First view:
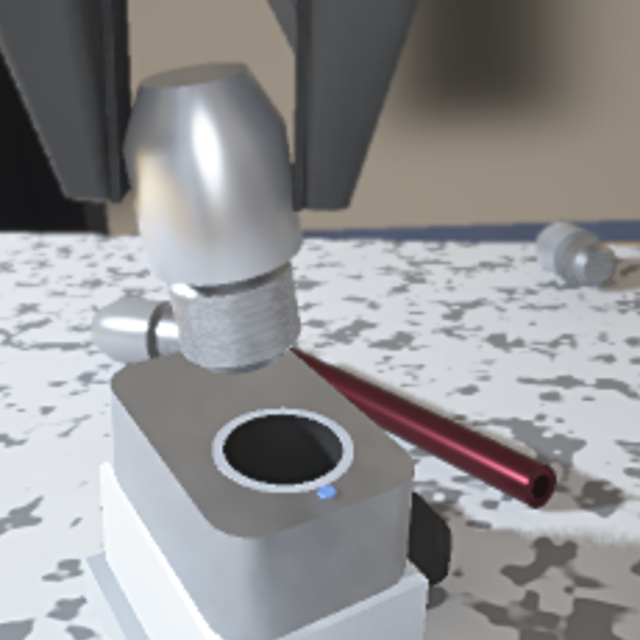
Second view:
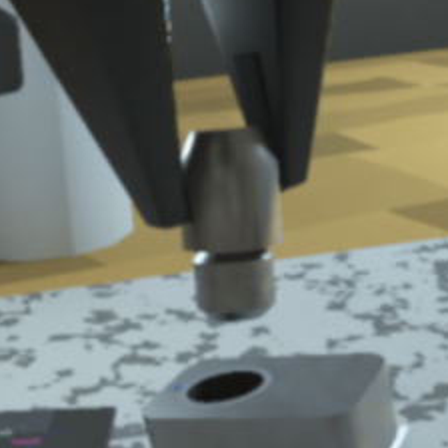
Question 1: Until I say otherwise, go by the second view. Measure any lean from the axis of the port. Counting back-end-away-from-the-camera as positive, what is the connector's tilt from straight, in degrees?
5 degrees
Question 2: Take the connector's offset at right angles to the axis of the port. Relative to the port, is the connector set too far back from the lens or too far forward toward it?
Too far back from the lens, 1 mm.
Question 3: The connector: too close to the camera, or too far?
Too far
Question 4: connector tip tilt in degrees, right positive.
-8
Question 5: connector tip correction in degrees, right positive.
8
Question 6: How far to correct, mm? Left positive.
5 mm
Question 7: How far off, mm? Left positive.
-5 mm
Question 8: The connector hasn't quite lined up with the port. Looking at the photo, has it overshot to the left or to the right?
It has overshot to the right.
